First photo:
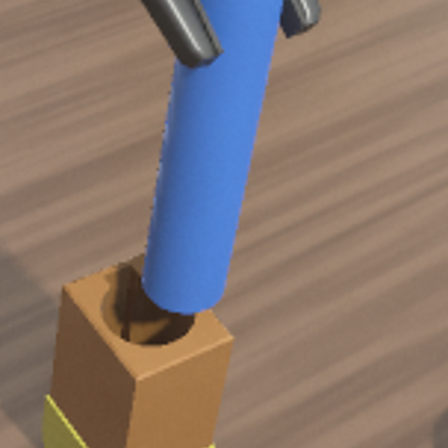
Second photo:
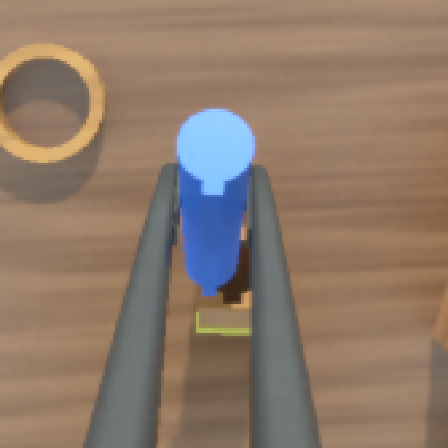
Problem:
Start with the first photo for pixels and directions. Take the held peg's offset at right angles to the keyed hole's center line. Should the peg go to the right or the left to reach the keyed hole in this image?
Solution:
The left
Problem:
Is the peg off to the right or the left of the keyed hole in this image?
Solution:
The right
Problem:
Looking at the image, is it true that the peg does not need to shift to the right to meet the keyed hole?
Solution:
Yes
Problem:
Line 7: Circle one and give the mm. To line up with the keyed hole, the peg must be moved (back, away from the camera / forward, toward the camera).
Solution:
Forward, toward the camera, 3 mm
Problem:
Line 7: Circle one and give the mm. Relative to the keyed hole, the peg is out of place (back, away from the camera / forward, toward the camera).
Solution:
Back, away from the camera, 3 mm
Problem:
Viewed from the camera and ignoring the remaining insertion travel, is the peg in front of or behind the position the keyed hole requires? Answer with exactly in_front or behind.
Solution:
behind
